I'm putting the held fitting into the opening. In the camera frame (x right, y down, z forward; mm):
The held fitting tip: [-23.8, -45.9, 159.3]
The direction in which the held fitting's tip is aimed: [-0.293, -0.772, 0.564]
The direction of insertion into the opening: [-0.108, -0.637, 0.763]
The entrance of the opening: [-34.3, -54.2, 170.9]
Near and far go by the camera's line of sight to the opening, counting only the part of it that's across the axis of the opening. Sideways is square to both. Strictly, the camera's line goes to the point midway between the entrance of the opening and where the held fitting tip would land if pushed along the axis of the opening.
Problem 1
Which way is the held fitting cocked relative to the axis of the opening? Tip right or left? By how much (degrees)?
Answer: left, 13°

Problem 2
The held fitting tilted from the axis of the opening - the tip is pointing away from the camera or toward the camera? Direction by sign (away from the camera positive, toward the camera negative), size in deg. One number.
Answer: -12

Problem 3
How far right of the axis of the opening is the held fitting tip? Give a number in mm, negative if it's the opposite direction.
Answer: +8.6

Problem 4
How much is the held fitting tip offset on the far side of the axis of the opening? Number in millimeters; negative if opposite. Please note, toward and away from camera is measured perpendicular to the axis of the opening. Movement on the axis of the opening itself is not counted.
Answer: -2.6
